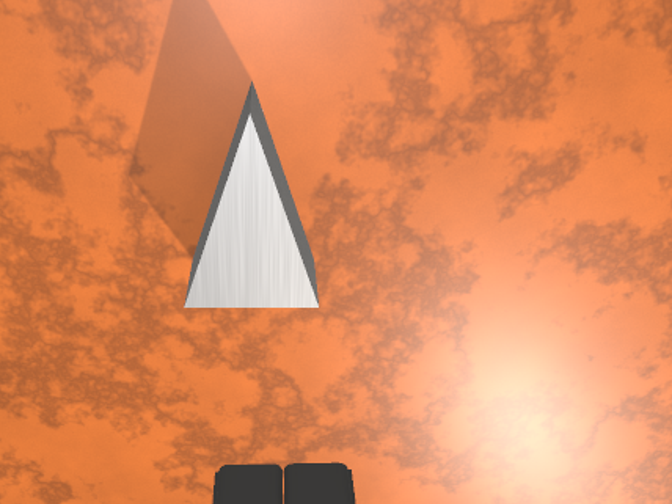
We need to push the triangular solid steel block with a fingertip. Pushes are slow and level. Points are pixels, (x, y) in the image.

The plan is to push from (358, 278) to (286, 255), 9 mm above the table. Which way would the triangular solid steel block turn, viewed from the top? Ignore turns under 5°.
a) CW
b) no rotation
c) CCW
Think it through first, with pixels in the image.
In the image, it goes mostly left.
The center of mass is at (252, 226). Projected to the push's height, it's at (252, 214).
The push's line passes below the center of mass.
Pushing left, below the center of mass, turns it clockwise.
Answer: a
